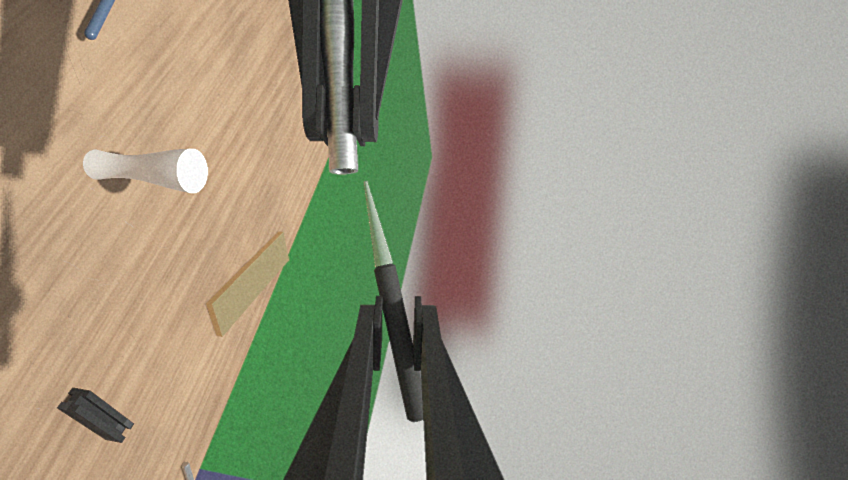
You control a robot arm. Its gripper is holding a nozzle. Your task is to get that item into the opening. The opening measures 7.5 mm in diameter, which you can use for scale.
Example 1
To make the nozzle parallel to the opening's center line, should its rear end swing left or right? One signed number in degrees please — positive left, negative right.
9

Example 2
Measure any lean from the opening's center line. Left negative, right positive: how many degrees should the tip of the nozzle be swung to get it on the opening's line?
9°

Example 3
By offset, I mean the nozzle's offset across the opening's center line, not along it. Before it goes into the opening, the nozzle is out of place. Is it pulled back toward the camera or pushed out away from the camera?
Pulled back

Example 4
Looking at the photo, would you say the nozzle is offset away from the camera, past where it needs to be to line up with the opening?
No
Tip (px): (365, 181)
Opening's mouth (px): (343, 171)
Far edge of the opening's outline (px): (344, 173)
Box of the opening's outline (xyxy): [333, 168, 354, 173]
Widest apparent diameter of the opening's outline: 21 px
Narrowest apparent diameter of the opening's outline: 5 px
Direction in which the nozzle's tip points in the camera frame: [-0.22, -0.97, 0.06]
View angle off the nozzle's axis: 78 degrees
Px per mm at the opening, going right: 2.8
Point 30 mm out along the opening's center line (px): (348, 254)
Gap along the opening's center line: 5 mm
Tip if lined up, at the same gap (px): (344, 185)
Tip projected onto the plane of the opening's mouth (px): (364, 167)
